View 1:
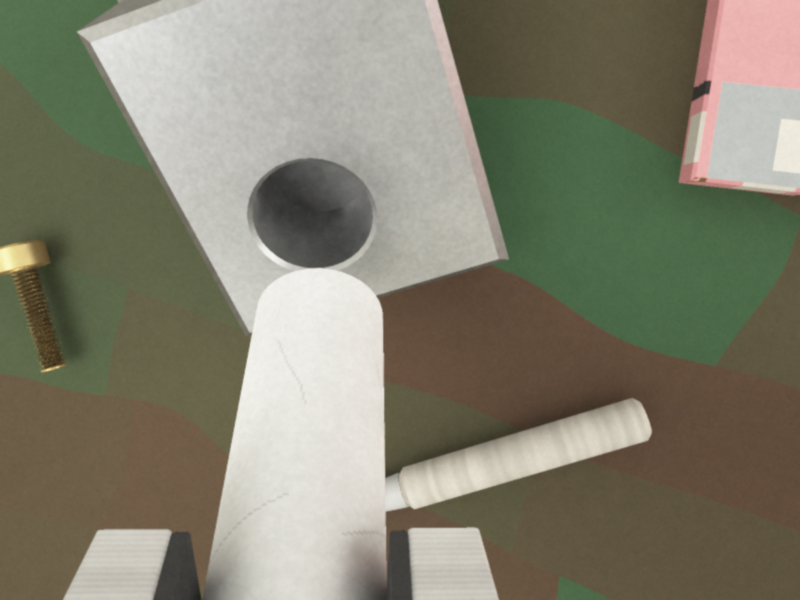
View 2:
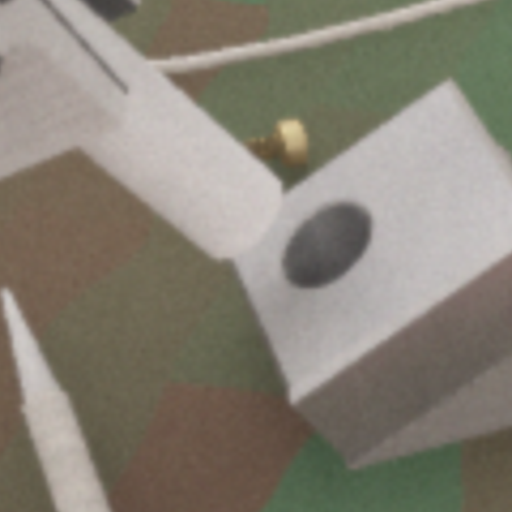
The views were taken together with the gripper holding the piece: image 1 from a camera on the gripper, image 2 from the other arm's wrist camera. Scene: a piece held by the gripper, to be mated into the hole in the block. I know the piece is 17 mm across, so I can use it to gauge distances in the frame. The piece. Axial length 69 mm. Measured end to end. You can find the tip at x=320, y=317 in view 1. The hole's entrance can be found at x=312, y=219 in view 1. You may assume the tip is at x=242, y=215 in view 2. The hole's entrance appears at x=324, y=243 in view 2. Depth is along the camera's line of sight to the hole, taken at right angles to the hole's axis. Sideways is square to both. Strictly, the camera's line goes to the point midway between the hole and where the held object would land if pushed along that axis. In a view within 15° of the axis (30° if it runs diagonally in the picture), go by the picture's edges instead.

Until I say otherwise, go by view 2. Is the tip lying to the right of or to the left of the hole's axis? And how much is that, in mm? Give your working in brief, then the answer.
Tip at x=242, y=215, hole at x=324, y=243
Gap along the axis ≈ 14.5 mm
Pushed straight in, it lands at x=286, y=265
Its miss has a component of 42.9 px left
Scale that way ≈ 5.82 px/mm
Offset = 42.9 / 5.82 = 7.4 mm
Answer: Left, 7.4 mm

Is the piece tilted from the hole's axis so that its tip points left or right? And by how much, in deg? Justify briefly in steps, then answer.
Tip at x=242, y=215
20 mm back along its center line: x=161, y=146
If it were straight, that would be at x=175, y=140
The difference has a component of 14.0 px left
At about 6.31 px/mm, that's 14.0 / 6.31 = 2.2 mm
Its back end leans asin(2.2 / 20) = 6° that way, so its tip points right
Answer: Right, 6°
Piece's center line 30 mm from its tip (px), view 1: x=303, y=513
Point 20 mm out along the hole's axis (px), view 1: x=302, y=292
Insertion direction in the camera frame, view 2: [0.43, 0.56, 0.71]
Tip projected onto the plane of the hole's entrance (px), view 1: x=325, y=263
